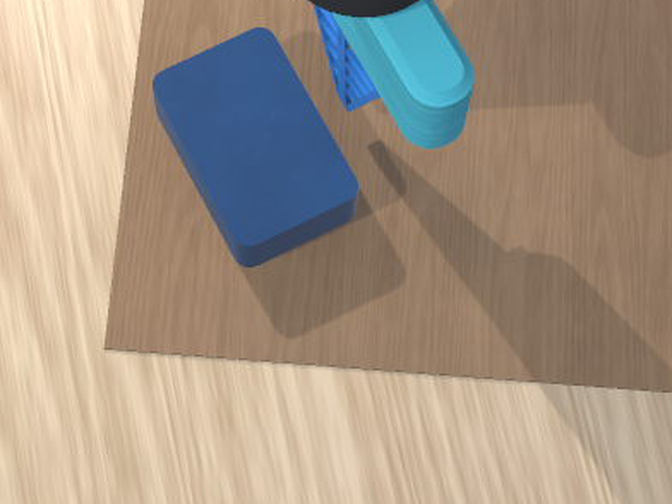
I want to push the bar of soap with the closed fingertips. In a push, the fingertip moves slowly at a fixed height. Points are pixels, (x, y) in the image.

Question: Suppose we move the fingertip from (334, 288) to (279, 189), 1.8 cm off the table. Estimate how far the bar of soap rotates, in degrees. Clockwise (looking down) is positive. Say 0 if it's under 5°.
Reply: 0
